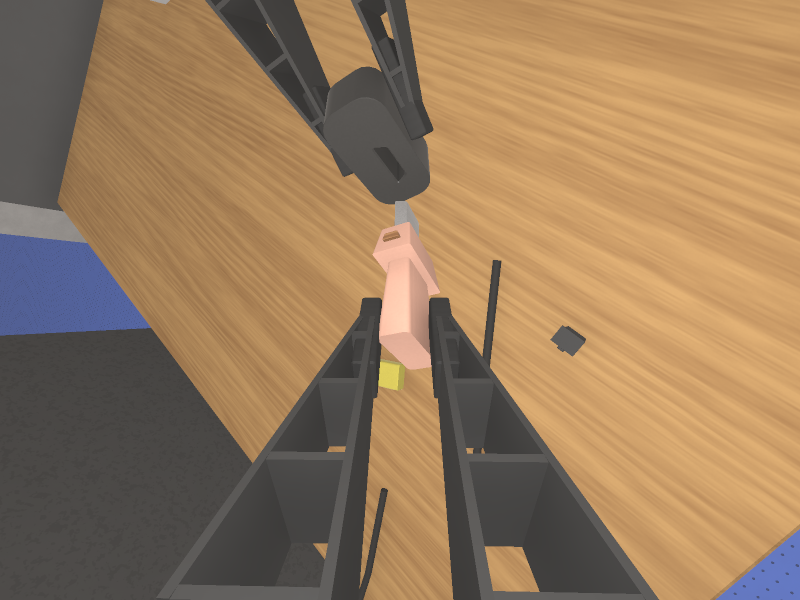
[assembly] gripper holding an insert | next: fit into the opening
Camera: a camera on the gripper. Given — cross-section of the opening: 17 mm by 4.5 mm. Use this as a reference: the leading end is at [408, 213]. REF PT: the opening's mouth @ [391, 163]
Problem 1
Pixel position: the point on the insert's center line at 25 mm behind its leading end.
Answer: [408, 264]
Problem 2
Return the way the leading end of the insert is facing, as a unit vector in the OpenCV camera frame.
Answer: [0.01, -0.86, 0.52]
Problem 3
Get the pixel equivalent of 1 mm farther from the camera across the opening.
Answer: 2.3
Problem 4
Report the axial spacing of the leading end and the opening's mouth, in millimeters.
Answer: 9.2
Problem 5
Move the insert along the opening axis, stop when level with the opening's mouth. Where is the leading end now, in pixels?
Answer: [407, 197]
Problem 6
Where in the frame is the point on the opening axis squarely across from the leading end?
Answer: [391, 180]
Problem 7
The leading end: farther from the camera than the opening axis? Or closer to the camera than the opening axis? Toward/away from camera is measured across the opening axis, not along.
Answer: Farther
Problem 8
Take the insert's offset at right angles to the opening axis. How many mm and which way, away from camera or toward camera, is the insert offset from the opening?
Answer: 16.1 mm away from the camera.
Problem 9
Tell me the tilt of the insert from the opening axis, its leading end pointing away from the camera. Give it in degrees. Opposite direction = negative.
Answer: -0.7
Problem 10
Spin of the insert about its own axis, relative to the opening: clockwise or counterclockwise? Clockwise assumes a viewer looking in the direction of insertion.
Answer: Clockwise
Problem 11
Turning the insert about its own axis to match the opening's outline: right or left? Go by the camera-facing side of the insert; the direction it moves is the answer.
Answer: Left
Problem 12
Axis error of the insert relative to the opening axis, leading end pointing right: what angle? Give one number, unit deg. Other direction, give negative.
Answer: 1.2
